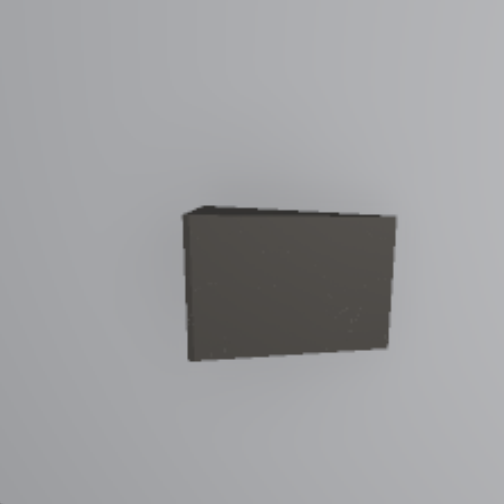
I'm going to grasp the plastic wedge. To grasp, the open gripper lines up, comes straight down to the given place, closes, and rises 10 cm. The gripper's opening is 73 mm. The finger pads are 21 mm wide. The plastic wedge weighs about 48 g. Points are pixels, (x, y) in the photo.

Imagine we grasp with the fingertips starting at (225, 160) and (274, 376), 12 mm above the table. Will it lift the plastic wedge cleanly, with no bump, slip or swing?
Yes
